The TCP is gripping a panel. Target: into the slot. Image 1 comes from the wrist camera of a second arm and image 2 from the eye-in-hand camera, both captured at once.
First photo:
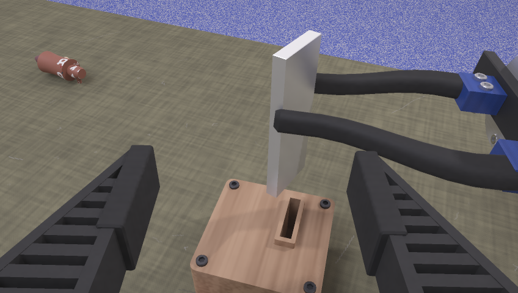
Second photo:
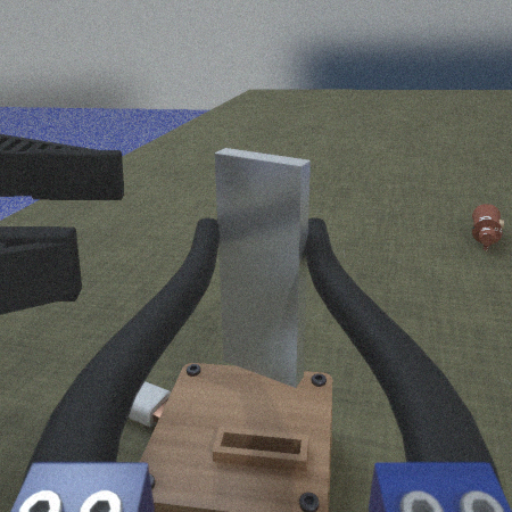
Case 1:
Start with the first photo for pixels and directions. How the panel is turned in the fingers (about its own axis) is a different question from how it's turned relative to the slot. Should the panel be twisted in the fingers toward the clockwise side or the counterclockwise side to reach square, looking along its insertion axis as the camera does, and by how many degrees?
the counterclockwise side, 29 degrees

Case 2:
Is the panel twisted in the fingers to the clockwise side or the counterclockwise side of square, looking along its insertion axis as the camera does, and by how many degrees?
the clockwise side, 29 degrees

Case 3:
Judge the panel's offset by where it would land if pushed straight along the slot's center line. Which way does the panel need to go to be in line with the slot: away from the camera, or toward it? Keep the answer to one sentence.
It needs to go toward the camera.

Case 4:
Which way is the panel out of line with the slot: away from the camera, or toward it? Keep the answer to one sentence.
It is out of line away from the camera.

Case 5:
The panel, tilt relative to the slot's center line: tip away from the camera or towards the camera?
towards

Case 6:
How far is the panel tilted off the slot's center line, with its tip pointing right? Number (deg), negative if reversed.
0

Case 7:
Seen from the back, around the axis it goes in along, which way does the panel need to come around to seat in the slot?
Counterclockwise

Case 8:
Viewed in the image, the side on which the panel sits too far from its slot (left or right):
Left

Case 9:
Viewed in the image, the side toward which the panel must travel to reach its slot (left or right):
Right
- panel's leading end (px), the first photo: (286, 179)
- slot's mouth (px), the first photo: (290, 217)
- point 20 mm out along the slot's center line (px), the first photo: (293, 192)
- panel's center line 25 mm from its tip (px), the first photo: (289, 140)
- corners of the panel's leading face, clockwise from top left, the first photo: (294, 162), (304, 166), (276, 198), (266, 193)
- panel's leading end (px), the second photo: (262, 369)
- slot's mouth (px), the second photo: (260, 443)
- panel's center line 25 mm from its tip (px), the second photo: (262, 303)
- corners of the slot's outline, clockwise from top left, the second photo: (224, 432), (301, 439), (299, 454), (220, 446)
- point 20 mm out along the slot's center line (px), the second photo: (258, 396)
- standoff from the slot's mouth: 27.4 mm
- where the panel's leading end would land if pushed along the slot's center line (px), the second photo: (265, 433)
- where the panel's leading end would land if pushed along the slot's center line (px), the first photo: (283, 214)
